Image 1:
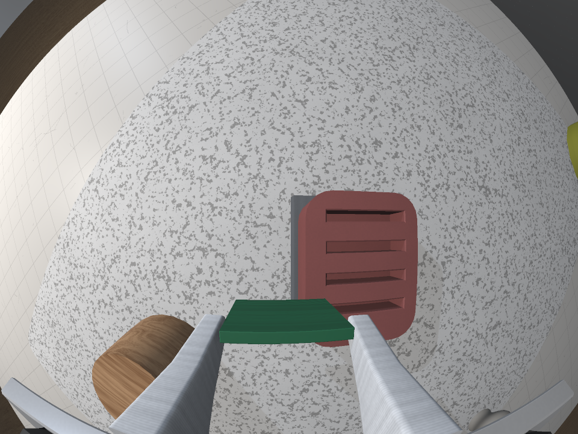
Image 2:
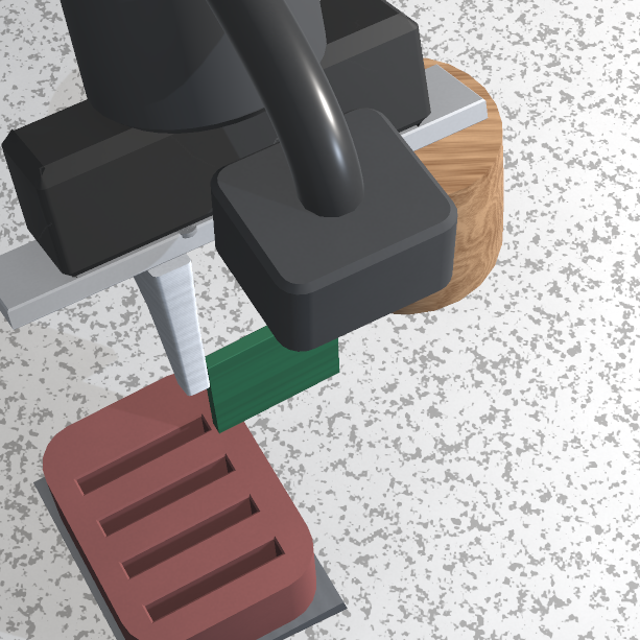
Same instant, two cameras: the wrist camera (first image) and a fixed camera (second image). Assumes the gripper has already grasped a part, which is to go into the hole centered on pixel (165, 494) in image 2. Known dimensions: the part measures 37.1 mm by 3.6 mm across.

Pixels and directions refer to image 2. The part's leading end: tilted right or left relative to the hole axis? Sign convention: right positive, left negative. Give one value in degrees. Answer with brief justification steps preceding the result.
Leading end at (276, 398)
30 mm back along its center line: (270, 346)
If it were straight, that would be at (270, 346)
The difference has a component of 0.3 px right
At about 3.89 px/mm, that's 0.3 / 3.89 = 0.1 mm
Its rear end leans asin(0.1 / 30) = 0° that way
Final answer: 0
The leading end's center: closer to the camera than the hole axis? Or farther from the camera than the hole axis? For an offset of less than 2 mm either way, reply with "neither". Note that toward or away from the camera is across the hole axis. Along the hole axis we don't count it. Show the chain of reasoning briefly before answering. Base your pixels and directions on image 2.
Image 2: leading end at (276, 398), hole at (165, 494)
Image 1: leading end at (280, 303), hole at (368, 277)
Let g be the gap along the axis, d the offset away from image 2's camera, and s the offset to the right in image 2
s ≈ 34.1 mm
In image 2 it looks 17.8 mm out along the axis: 0.41 g + 0.91 d - 0.07 s = 17.8
In image 1 it looks 22.8 mm across the axis (down is positive): 1.0 d + 0.05 s = 22.8
Solving: g = 2.4 mm, d = 21.1 mm
Final answer: Farther
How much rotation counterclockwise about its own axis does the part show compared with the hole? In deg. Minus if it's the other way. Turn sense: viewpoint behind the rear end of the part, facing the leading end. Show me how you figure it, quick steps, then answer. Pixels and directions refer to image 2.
Across its leading end, its midline runs from (216, 428) to (336, 367)
Matched to the hole, that would run from (216, 428) to (336, 367)
So it's rolled about 0°
Final answer: 0
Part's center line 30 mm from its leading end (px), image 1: (286, 327)
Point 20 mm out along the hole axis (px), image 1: (388, 284)
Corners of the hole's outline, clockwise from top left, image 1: (327, 274), (404, 269), (404, 279), (326, 285)
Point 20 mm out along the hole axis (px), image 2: (157, 464)
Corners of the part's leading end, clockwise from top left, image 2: (213, 423), (333, 362), (339, 372), (219, 434)
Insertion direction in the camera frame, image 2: [0.12, 0.46, 0.88]
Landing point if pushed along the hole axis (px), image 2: (277, 402)
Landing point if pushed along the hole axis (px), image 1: (280, 302)
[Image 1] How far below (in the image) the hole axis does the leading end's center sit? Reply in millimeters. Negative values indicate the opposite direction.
9.4
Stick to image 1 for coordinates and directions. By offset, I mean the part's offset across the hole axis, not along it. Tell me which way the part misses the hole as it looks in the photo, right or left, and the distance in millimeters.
Left, 39.1 millimeters
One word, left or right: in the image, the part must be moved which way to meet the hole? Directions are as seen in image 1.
right
